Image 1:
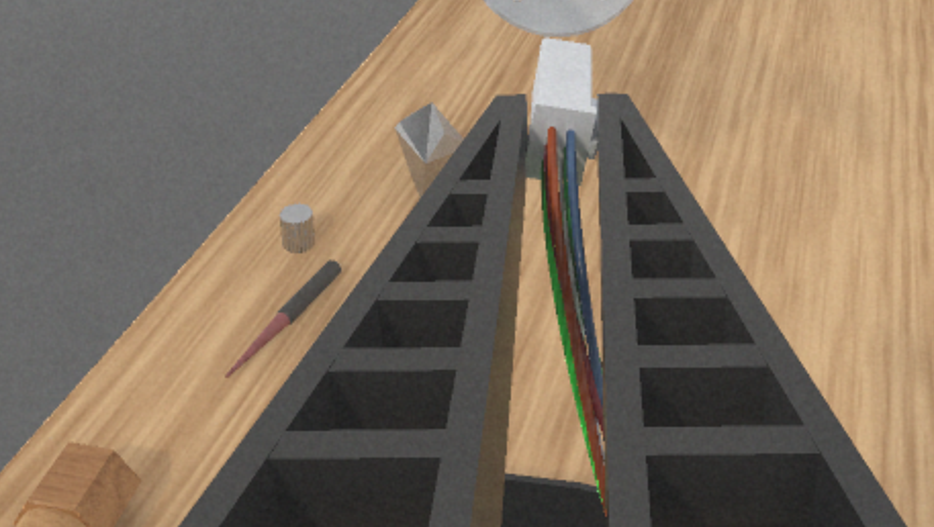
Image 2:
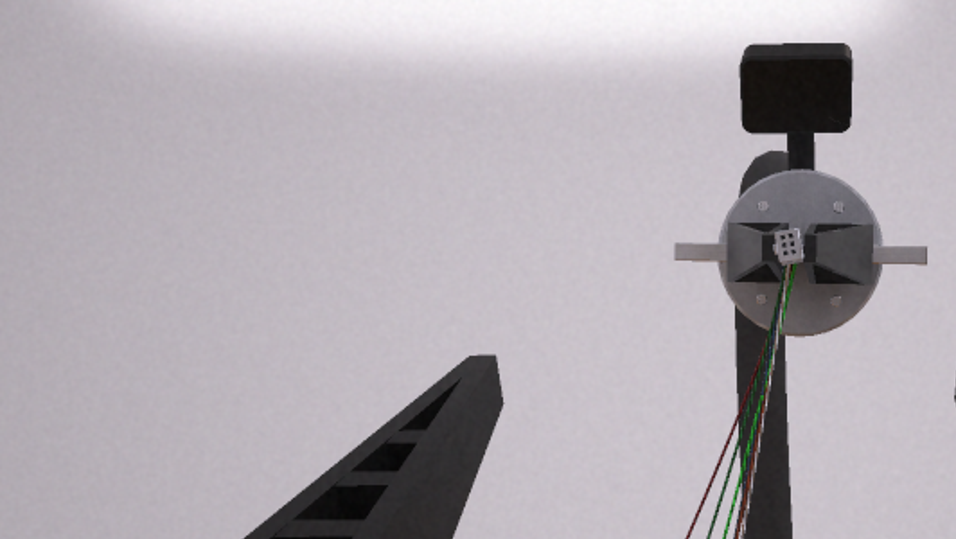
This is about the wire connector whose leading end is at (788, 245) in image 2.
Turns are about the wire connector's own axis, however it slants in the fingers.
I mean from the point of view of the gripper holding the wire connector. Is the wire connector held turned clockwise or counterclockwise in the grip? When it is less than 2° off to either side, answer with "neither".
clockwise
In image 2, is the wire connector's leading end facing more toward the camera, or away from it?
toward
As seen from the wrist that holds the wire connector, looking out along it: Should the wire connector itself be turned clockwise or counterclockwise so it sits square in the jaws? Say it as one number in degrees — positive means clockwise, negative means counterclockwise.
-11
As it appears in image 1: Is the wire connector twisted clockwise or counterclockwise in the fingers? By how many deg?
clockwise, 11°
